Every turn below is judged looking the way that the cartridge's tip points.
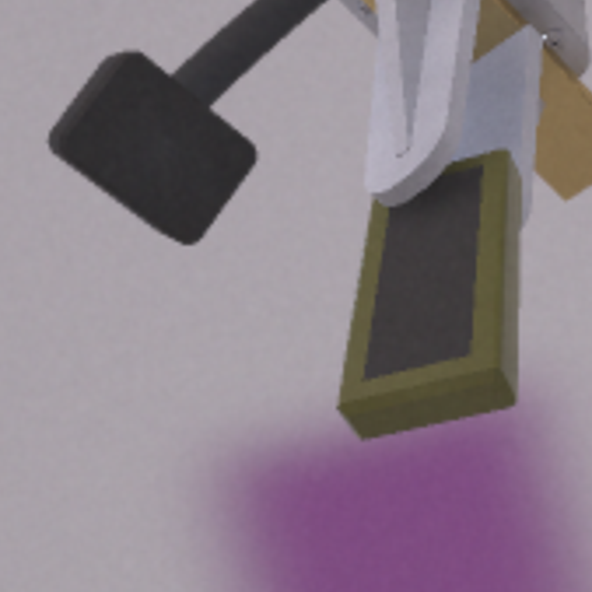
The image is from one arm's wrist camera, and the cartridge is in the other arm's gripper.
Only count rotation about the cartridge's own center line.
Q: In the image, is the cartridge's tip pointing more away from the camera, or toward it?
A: toward
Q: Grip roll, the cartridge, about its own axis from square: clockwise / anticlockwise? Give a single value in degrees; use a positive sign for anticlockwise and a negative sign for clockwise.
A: 20
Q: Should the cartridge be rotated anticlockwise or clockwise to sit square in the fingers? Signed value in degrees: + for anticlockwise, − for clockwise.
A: -20
